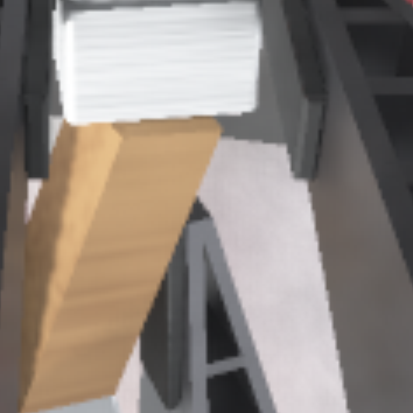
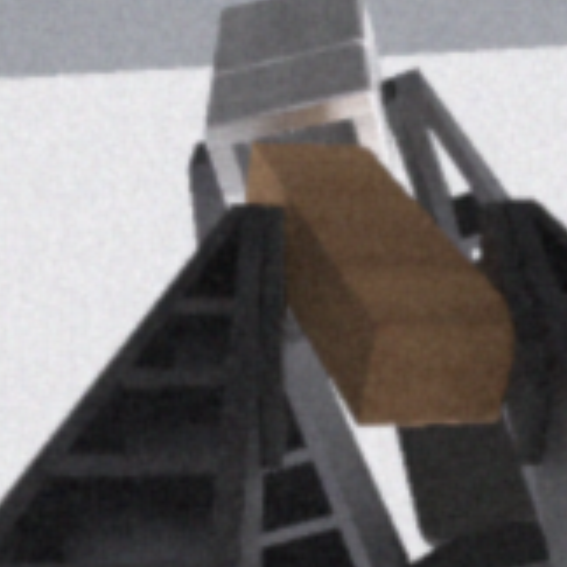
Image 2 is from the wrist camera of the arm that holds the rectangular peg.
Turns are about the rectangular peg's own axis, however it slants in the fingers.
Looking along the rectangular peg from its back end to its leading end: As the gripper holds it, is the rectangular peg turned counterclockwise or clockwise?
clockwise
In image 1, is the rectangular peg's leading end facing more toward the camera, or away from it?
toward
